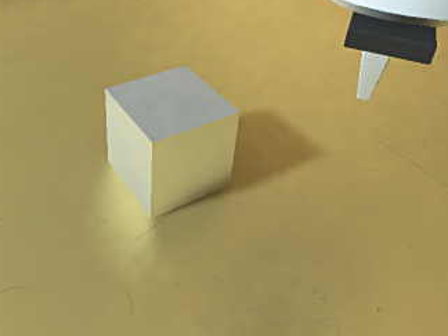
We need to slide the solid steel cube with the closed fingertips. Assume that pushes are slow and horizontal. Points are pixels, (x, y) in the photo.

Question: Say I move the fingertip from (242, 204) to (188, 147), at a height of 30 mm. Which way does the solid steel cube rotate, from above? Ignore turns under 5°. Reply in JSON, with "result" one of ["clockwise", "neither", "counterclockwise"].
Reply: {"result": "neither"}
